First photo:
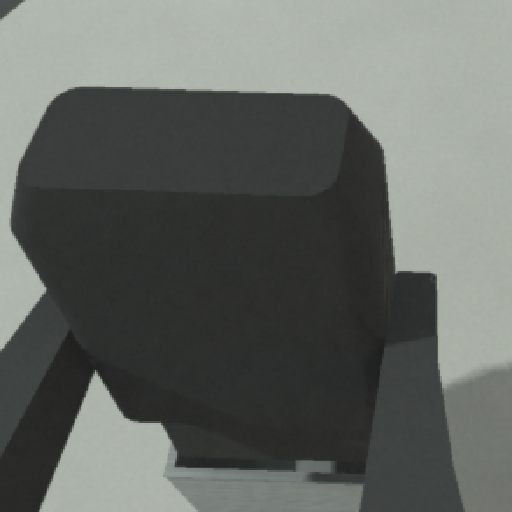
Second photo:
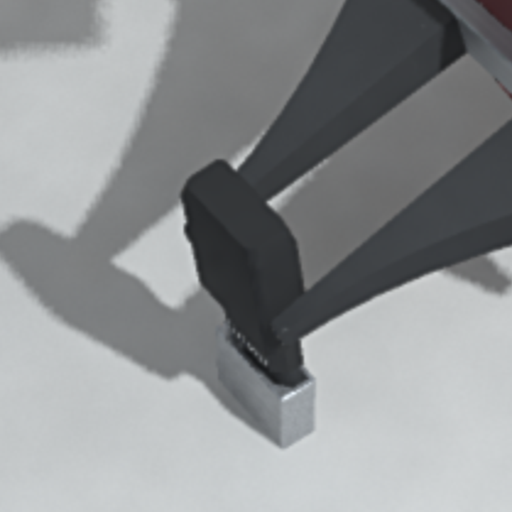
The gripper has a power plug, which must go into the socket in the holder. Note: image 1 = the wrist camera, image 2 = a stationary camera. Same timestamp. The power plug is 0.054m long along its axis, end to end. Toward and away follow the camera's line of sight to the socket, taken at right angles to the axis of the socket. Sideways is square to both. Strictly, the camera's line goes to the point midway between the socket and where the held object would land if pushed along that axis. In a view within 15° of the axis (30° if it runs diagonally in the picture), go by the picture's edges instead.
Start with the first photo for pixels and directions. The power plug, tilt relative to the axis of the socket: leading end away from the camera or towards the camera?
towards
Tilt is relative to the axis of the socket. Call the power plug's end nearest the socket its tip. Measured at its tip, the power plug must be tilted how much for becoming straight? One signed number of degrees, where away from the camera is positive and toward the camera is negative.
+4.9°
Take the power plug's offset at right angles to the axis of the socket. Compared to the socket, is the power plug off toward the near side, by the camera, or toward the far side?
Toward the near side, 0.9 mm.
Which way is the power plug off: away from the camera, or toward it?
toward
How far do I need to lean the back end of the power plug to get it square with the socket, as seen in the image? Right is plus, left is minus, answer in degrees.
-3.8°
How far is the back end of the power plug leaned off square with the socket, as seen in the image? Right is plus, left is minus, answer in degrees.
3.8°
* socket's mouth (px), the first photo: (277, 438)
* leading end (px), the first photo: (284, 430)
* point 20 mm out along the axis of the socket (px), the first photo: (245, 380)
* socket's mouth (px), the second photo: (265, 352)
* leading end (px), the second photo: (261, 339)
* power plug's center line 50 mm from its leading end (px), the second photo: (237, 215)
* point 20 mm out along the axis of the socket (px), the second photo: (263, 300)
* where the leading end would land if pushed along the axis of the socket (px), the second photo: (261, 348)
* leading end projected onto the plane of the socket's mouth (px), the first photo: (289, 439)
